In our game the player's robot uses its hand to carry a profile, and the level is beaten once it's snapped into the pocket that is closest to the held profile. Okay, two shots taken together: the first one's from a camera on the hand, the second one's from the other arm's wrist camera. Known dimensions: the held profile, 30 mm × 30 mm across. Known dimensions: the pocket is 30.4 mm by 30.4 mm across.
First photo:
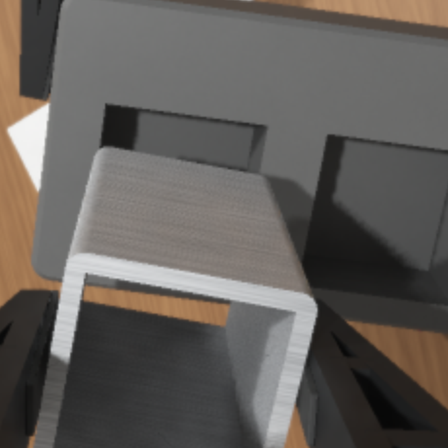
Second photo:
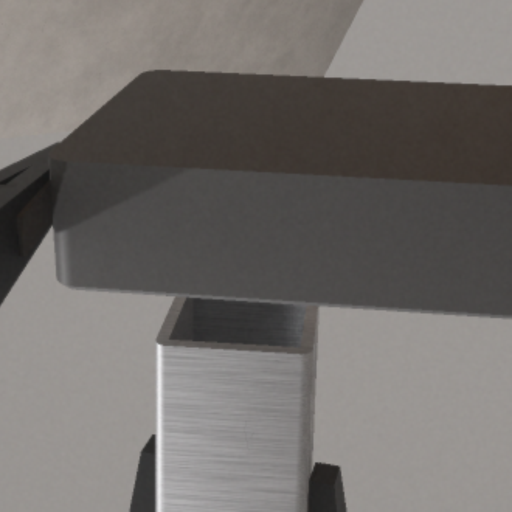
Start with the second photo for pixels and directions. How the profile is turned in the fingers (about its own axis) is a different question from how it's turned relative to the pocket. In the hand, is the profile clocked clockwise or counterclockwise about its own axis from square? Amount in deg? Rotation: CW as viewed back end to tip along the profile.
9 degrees clockwise

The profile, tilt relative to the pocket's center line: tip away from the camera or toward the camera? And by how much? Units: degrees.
2 degrees away

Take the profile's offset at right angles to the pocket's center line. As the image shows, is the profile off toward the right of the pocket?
No

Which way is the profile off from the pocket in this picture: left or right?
left

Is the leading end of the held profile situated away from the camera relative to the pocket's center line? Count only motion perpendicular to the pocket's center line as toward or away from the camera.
Yes

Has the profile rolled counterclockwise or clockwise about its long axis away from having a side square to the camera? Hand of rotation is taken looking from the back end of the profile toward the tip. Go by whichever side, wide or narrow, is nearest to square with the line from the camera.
Counterclockwise

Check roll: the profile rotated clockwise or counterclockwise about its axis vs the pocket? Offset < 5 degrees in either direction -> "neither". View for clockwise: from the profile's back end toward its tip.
neither

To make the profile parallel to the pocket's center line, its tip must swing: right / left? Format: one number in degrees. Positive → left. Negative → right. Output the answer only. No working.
+1

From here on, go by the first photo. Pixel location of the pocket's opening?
(174, 192)

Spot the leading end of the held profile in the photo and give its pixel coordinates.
(167, 245)

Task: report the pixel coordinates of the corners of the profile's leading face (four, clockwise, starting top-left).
(96, 144), (273, 177), (235, 341), (66, 310)

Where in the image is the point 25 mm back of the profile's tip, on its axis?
(168, 294)

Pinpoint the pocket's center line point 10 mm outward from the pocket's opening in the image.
(175, 208)

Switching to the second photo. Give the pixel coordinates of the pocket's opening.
(246, 213)

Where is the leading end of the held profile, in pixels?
(243, 312)

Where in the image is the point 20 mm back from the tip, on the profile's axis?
(241, 399)

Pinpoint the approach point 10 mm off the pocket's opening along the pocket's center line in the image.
(246, 260)

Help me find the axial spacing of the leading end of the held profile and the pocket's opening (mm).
22.9

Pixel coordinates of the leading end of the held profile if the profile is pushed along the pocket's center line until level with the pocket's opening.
(242, 207)

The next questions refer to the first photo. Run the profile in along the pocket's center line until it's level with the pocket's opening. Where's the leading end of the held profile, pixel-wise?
(166, 205)

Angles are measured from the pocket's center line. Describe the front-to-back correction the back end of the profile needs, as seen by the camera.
Leaning away from the camera

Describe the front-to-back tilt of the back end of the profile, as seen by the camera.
Leaning toward the camera
